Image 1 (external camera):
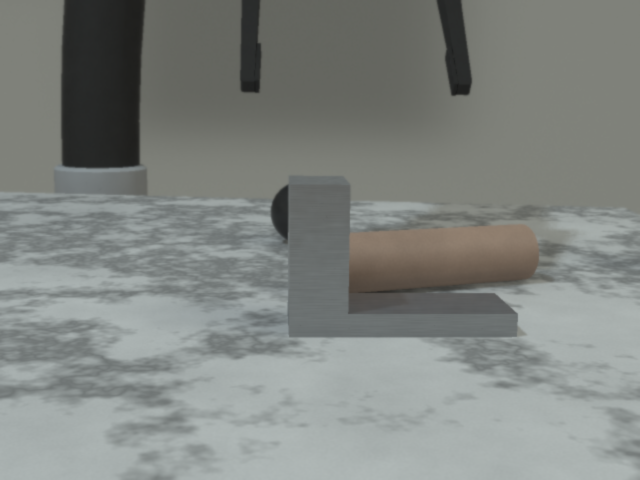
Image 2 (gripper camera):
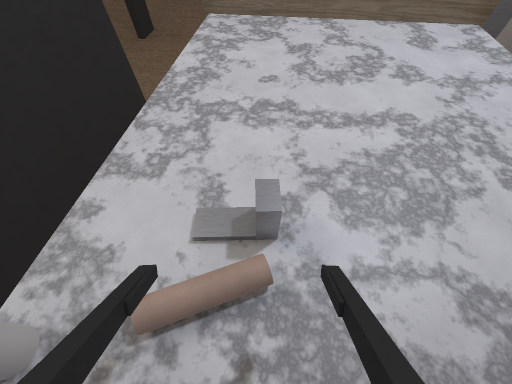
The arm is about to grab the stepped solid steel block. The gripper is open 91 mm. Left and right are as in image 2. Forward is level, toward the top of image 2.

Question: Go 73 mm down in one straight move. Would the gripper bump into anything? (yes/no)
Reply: yes
